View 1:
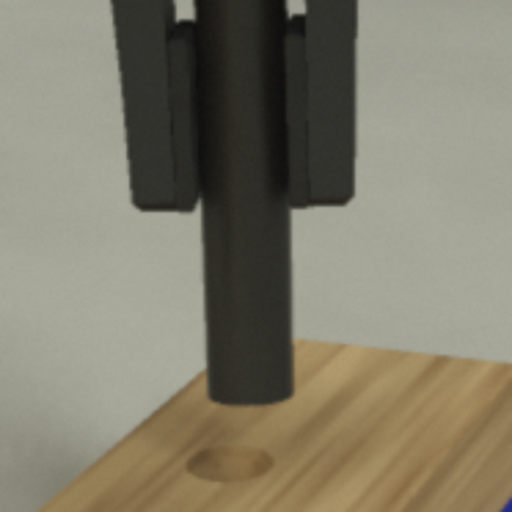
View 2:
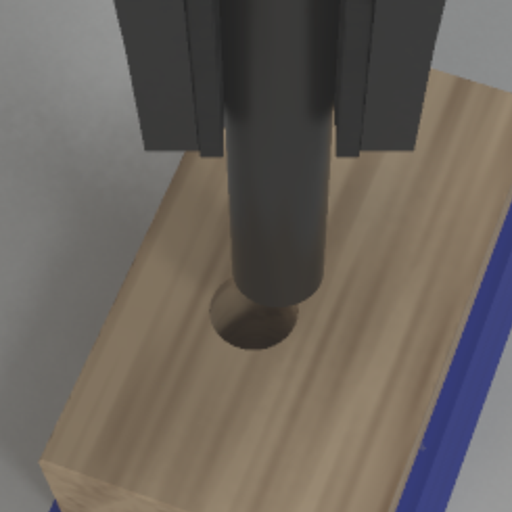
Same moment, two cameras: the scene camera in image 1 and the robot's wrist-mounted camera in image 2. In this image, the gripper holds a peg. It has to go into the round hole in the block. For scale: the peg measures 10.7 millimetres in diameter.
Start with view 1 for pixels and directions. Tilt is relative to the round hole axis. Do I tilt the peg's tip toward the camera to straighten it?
No.
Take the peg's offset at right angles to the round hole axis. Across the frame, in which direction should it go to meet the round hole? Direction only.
left
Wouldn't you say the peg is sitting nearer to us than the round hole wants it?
Yes
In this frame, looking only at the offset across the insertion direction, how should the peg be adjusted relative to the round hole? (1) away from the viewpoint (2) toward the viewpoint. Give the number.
1
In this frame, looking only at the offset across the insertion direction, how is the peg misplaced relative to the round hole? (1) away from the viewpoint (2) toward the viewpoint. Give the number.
2
